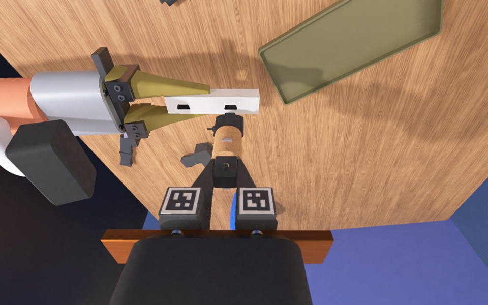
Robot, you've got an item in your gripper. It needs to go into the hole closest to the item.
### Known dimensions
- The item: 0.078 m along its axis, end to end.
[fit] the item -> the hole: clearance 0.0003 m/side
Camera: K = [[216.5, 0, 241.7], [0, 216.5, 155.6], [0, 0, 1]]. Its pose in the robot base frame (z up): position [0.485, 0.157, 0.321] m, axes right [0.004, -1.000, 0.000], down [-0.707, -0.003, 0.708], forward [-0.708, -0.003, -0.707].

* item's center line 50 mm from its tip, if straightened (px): [227, 152]
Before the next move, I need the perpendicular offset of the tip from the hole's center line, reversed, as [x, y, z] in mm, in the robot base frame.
[3.0, -0.4, -0.1]
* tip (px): [230, 114]
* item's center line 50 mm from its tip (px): [227, 152]
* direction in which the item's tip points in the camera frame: [0.00, -0.69, 0.72]
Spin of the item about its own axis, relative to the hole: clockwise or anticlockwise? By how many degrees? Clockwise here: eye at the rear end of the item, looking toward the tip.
0 deg
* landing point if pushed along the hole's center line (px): [230, 110]
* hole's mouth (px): [230, 107]
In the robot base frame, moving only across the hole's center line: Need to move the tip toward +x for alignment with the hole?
yes
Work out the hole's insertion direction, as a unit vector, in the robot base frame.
[-0.03, 0.00, -1.00]
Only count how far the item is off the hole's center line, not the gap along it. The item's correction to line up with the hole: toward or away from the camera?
Toward
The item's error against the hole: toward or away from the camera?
Away
